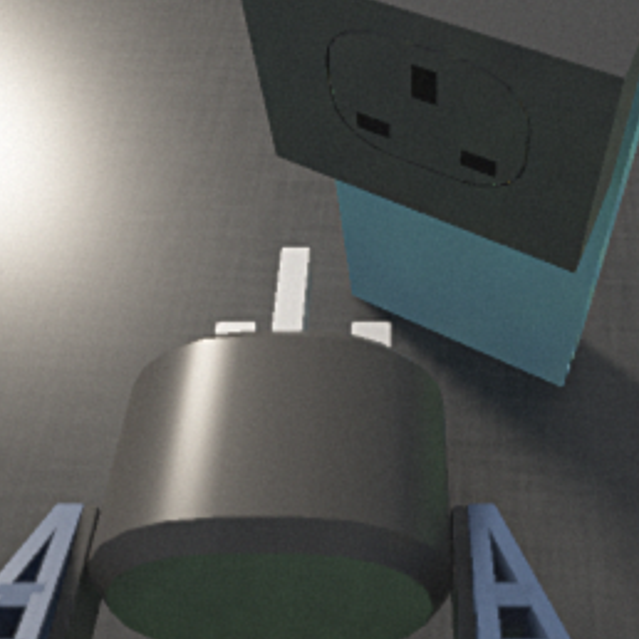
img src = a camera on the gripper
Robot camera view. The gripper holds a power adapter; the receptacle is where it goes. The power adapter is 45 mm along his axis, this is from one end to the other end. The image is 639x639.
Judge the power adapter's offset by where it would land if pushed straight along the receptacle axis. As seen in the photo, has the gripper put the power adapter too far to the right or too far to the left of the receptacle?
It has put it too far to the left.
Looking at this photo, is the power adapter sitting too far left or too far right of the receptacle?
It's sitting too far left.
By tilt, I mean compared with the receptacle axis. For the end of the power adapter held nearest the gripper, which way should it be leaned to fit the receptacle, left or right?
left
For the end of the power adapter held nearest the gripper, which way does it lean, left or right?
right
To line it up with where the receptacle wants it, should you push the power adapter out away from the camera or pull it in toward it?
Pull in
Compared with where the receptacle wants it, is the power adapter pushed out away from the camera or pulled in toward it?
Pushed out
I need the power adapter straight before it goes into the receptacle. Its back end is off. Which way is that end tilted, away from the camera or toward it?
Toward the camera.
